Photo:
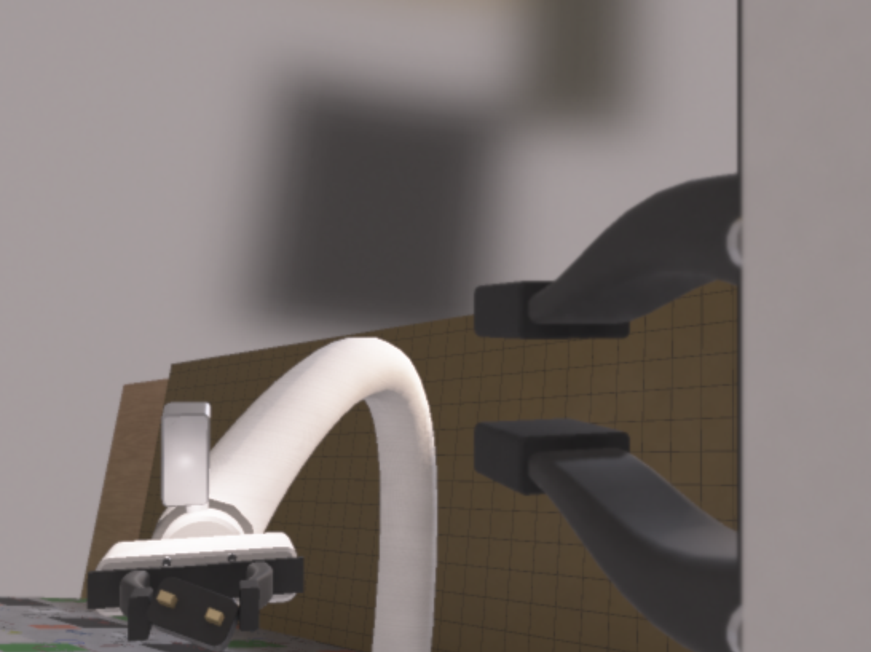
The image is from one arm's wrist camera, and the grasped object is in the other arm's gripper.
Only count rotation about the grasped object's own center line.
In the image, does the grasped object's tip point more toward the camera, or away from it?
toward
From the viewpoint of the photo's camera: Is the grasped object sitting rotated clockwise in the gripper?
yes
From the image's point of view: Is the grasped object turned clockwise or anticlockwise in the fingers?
clockwise
